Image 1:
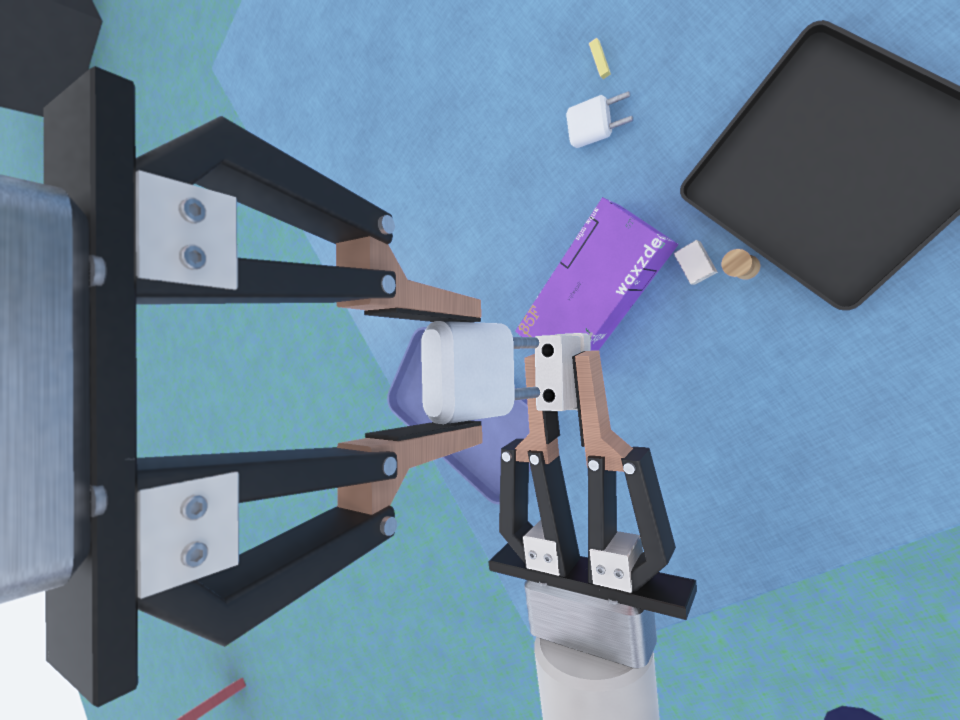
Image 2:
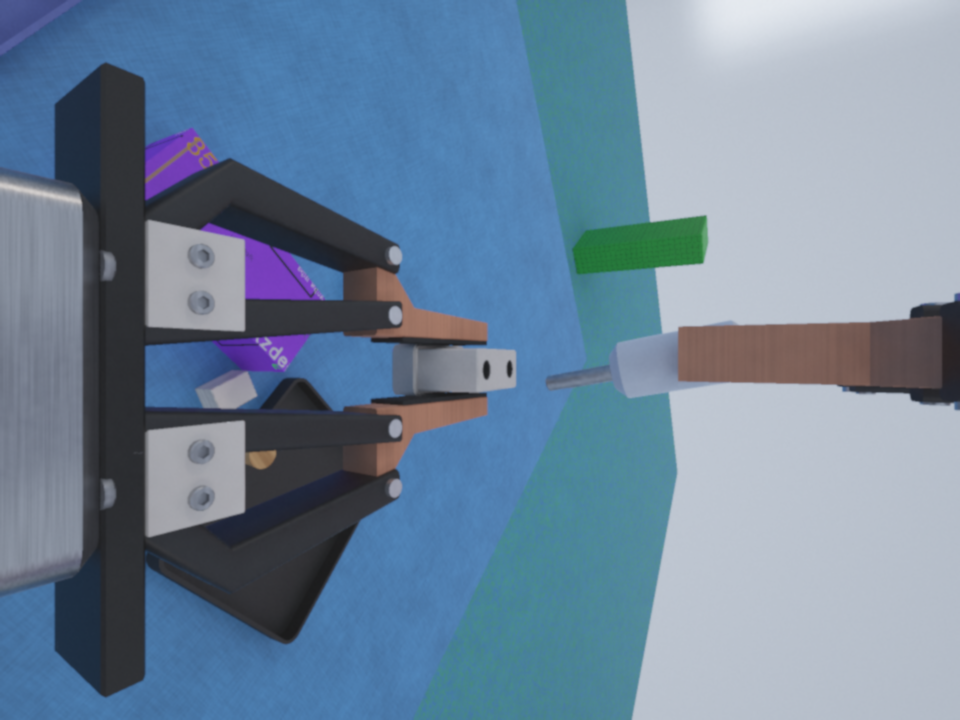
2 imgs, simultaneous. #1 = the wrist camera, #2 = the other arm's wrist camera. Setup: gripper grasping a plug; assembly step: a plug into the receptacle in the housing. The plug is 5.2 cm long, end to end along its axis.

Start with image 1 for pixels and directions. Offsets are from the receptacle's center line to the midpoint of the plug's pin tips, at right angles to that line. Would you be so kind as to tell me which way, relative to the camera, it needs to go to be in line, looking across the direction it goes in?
Away from the camera

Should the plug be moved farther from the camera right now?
Yes

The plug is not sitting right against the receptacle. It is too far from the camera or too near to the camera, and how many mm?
Too near to the camera, by 4.0 mm.

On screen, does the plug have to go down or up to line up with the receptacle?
Down

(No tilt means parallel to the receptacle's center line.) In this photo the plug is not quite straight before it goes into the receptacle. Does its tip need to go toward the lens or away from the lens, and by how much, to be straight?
Away from the lens, 10.8°

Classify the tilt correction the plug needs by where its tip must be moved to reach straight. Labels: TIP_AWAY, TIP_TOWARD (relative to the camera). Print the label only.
TIP_AWAY
